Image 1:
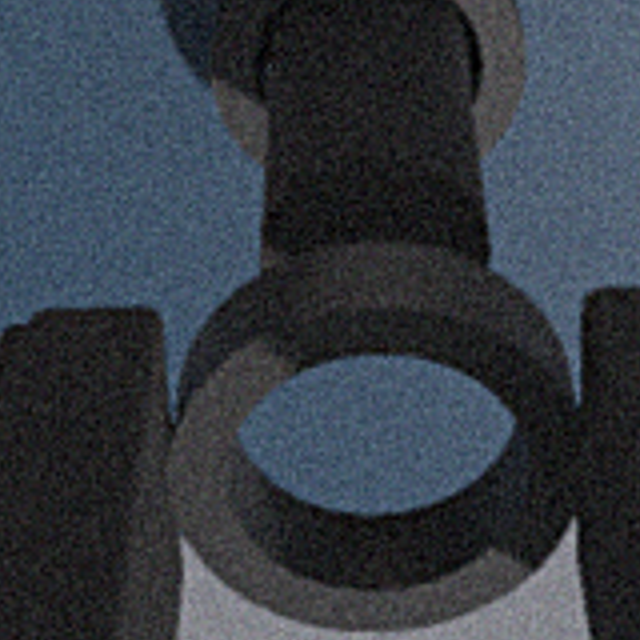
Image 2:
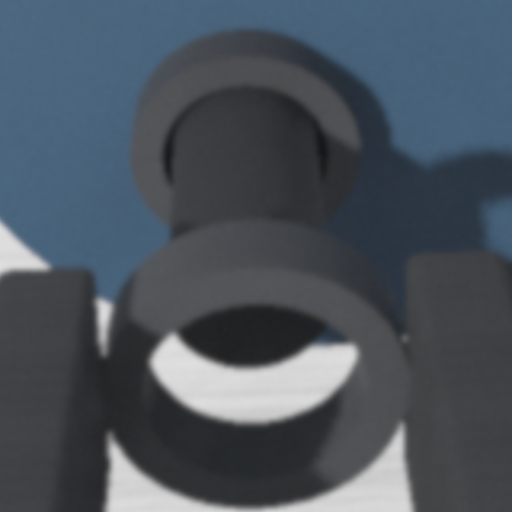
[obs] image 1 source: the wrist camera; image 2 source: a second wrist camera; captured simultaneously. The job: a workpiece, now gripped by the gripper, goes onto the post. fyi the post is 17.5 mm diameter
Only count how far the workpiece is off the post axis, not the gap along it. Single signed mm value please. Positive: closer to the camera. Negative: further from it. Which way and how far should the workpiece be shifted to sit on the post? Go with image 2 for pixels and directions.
-4.6
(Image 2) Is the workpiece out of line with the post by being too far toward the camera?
Yes
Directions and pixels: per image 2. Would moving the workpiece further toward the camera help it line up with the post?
No
